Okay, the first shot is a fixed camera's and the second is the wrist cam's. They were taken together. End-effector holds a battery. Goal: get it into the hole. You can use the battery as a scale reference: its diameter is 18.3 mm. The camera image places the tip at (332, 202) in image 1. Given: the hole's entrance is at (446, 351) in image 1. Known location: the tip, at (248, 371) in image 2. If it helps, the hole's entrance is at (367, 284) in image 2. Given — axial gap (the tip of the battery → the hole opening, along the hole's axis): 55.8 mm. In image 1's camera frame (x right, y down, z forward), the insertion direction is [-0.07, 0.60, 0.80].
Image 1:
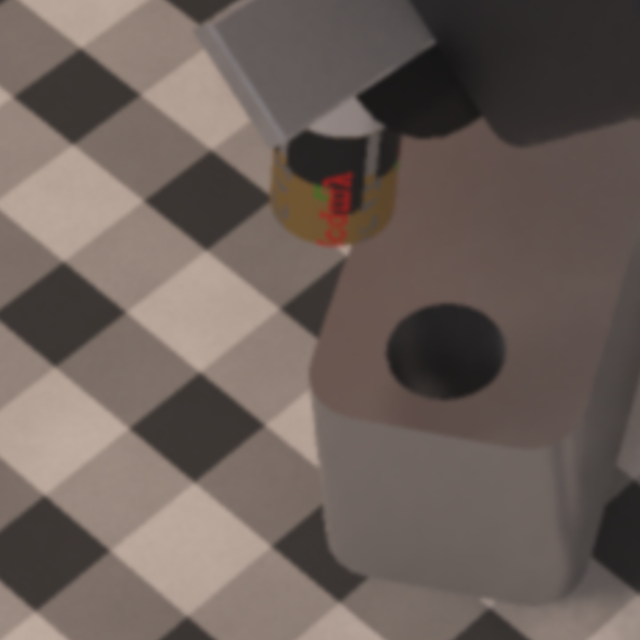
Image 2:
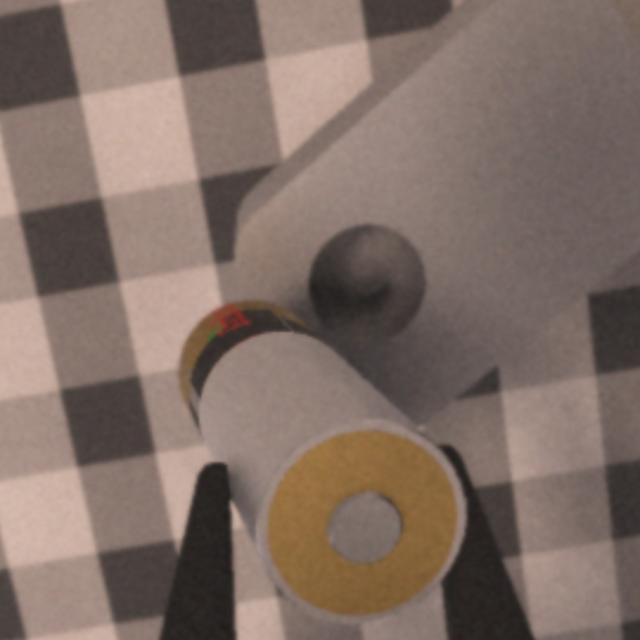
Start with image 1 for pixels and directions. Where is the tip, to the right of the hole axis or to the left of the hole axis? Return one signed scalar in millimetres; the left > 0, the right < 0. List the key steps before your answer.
Tip at (332, 202), hole at (446, 351)
Gap along the axis ≈ 55.8 mm
Pushed straight in, it lands at (353, 418)
Its miss has a component of 97.4 px to the left
Scale that way ≈ 6.27 px/mm
Offset = 97.4 / 6.27 = 15.5 mm
Final answer: 15.5

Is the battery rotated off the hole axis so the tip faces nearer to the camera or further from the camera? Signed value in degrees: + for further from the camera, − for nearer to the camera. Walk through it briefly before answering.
If it were straight, the battery would be seen about 38° from end-on
It's seen about 44° from end-on
Its tail end leans 44 - 38 = 6° further from the camera, so its tip points nearer to the camera
Final answer: -6

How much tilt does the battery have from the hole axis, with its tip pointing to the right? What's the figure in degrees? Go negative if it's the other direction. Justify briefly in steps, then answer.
Tip at (332, 202)
10 mm back along its center line: (336, 155)
If it were straight, that would be at (328, 160)
The difference has a component of 8.6 px to the right
At about 6.95 px/mm, that's 8.6 / 6.95 = 1.2 mm
Its tail end leans asin(1.2 / 10) = 7° that way, so its tip points to the left
Final answer: -7

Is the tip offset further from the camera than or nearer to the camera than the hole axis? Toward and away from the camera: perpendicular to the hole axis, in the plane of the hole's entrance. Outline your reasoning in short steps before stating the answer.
Tip at (332, 202), hole at (446, 351)
Gap along the axis ≈ 55.8 mm
Pushed straight in, it lands at (353, 418)
Its miss has a component of 59.5 px nearer to the camera
Scale that way ≈ 5.05 px/mm
Offset = 59.5 / 5.05 = 11.8 mm
Final answer: nearer
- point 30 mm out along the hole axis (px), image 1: (439, 238)
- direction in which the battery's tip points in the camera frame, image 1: [-0.17, 0.67, 0.72]
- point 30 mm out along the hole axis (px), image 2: (383, 317)
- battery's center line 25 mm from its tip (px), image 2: (282, 416)
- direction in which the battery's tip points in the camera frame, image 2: [-0.14, -0.32, 0.94]
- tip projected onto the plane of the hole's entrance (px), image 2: (249, 298)

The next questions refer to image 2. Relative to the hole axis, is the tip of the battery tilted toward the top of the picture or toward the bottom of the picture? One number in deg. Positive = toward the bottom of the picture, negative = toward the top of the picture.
1

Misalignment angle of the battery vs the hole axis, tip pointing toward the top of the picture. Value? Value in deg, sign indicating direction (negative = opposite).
-1

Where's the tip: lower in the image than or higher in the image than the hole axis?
lower

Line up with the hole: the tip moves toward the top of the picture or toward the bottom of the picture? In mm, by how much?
2.3 mm up
